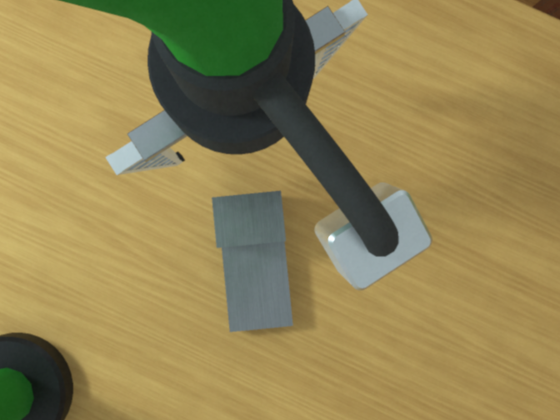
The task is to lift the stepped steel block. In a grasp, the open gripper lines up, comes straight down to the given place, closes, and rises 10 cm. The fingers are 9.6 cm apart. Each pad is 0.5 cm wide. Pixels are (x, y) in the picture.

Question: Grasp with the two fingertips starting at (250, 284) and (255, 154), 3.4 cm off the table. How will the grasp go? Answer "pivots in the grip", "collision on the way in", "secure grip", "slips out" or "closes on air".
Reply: secure grip
